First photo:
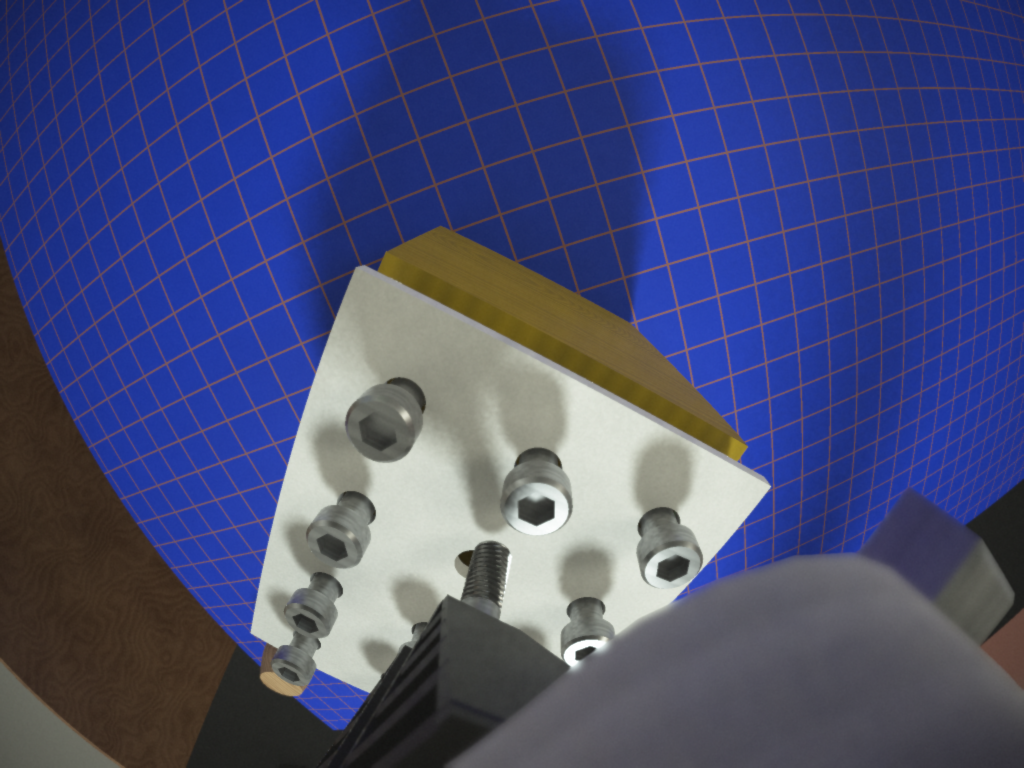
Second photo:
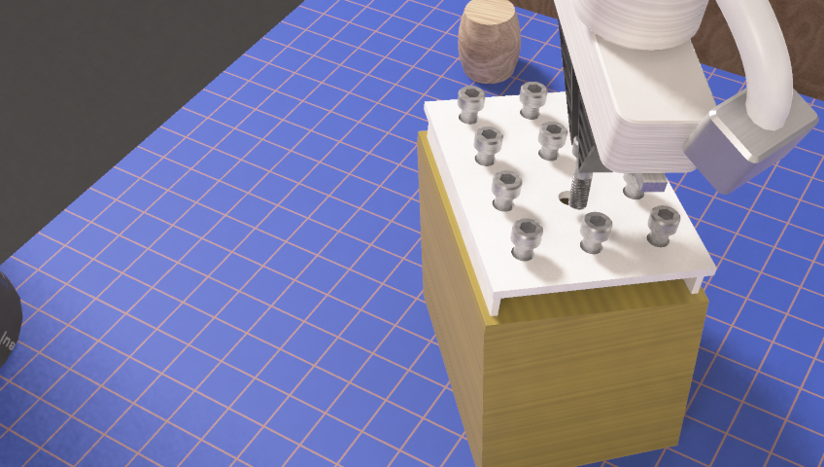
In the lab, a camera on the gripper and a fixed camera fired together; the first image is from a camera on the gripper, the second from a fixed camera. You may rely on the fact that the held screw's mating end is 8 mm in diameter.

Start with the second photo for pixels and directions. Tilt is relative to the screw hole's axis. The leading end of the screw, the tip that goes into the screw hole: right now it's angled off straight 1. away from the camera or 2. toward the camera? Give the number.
2
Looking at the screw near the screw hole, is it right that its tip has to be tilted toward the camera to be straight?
No
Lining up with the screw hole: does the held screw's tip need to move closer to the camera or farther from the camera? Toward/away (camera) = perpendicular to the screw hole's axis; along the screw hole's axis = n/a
Farther
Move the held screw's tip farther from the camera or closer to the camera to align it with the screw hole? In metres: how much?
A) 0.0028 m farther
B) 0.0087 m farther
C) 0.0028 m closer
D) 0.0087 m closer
B
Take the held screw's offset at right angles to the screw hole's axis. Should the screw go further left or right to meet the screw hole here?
left
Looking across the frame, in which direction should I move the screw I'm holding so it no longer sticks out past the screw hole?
To the left.
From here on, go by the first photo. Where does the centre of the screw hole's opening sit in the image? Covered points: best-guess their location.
(474, 565)
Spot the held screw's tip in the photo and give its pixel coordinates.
(492, 553)
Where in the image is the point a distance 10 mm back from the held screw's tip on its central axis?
(484, 588)
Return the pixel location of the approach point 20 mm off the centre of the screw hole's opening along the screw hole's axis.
(461, 631)
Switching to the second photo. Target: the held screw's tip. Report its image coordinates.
(577, 204)
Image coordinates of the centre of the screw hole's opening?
(569, 198)
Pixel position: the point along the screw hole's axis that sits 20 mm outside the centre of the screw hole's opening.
(577, 162)
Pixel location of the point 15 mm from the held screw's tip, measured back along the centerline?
(582, 175)
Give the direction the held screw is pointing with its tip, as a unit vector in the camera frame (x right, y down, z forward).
[-0.06, 0.79, 0.61]
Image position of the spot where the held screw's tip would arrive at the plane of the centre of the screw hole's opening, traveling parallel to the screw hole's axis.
(575, 213)
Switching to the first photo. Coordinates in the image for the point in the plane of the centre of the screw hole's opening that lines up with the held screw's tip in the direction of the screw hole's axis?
(495, 538)
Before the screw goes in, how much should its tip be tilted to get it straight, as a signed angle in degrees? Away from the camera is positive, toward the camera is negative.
+6°
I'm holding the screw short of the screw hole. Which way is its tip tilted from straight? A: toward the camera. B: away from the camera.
A
